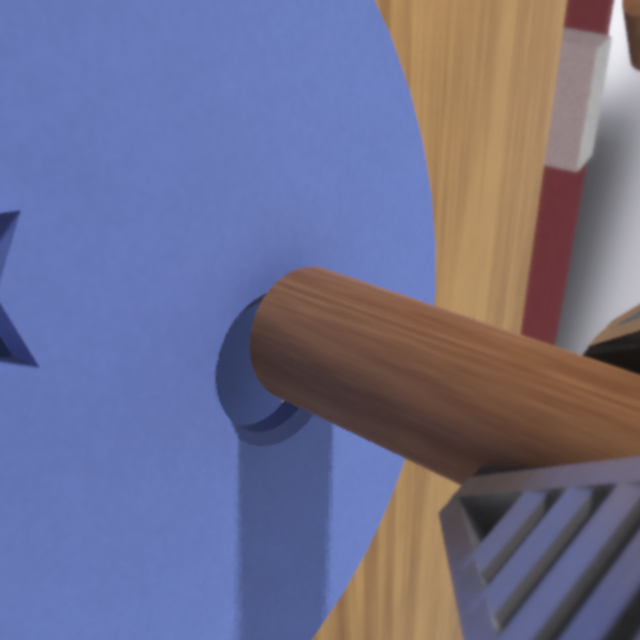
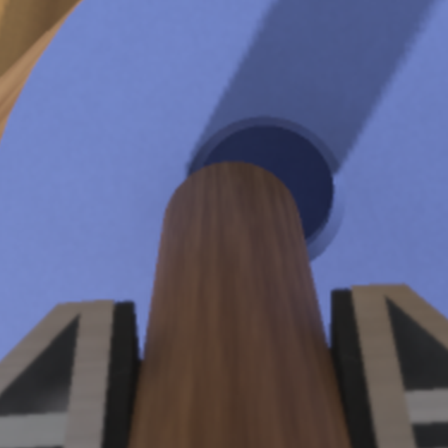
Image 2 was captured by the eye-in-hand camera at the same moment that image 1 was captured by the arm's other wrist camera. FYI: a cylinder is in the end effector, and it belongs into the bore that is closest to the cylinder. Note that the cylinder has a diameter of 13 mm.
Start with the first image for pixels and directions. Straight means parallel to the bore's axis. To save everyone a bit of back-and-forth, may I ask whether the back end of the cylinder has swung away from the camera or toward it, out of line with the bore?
Toward
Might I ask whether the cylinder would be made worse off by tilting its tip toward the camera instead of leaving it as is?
No
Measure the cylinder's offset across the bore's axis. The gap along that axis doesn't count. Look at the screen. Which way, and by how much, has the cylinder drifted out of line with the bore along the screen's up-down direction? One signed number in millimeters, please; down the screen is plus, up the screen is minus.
-4.0 mm
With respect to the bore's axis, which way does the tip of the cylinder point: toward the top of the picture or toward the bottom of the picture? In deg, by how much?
4° up
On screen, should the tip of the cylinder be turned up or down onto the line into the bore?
down
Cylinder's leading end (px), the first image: (305, 335)
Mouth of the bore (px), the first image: (278, 369)
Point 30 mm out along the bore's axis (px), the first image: (548, 461)
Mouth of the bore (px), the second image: (265, 196)
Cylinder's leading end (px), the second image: (231, 229)
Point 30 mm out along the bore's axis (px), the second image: (242, 326)
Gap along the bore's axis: 2.1 mm
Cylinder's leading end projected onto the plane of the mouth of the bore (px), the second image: (233, 222)
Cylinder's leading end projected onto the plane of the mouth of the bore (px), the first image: (289, 330)
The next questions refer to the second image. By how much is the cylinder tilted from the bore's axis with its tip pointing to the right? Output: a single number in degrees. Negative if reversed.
-5
